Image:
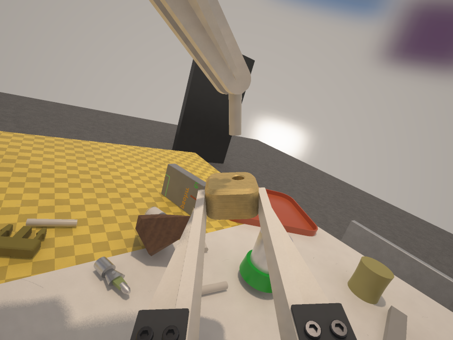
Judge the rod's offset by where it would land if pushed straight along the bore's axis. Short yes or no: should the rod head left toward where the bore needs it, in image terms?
No
